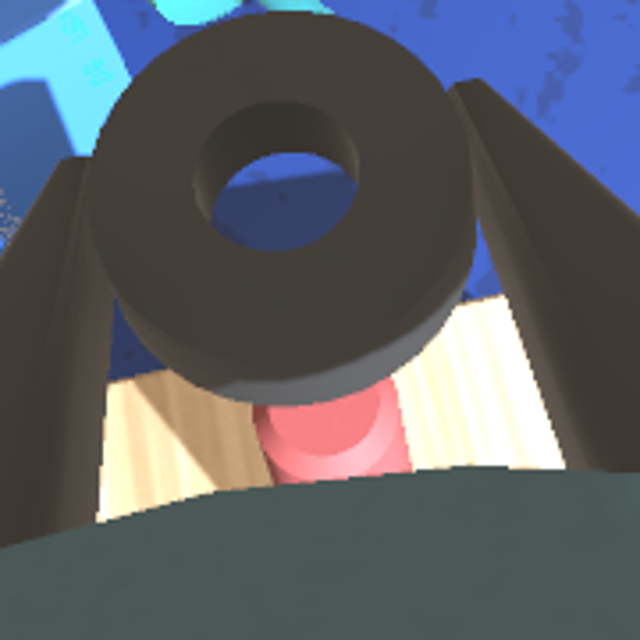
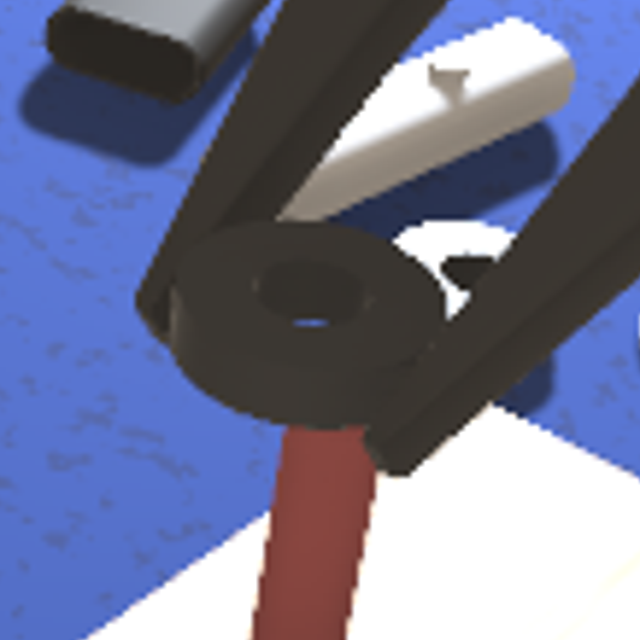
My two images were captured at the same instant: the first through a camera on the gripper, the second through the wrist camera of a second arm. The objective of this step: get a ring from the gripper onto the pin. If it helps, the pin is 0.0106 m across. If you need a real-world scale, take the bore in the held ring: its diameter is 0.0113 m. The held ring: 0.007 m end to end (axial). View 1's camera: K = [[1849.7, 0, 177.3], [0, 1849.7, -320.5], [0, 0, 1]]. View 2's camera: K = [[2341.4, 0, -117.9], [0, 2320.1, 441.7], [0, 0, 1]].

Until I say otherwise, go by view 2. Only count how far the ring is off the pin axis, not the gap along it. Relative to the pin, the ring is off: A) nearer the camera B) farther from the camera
A
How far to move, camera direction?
7.0 mm away from the camera.
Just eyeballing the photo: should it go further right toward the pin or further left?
It should go further right.
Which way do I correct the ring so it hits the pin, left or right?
right
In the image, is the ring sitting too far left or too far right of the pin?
Left
